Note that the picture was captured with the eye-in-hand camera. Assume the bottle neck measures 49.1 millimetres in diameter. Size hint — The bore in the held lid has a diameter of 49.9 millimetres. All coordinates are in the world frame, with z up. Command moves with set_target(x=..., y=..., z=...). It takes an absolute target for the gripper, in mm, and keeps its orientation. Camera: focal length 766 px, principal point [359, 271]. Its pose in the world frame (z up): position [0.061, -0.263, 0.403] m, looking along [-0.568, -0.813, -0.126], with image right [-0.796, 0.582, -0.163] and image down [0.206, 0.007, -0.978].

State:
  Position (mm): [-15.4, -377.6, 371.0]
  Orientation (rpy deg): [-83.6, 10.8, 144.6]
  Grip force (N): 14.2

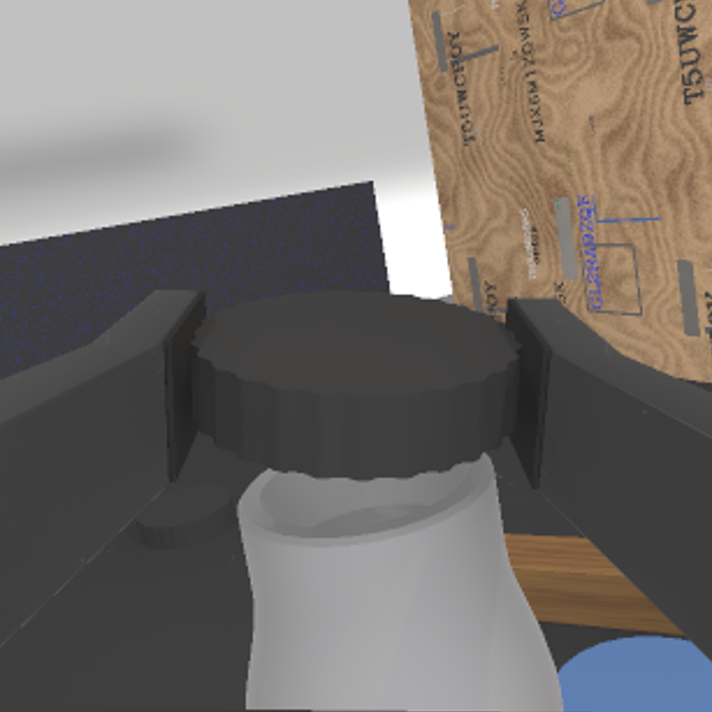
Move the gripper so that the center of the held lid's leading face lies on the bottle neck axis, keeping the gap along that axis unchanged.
set_target(x=-20.9, y=-387.3, z=371.0)
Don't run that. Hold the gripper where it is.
set_target(x=-15.4, y=-377.6, z=371.0)
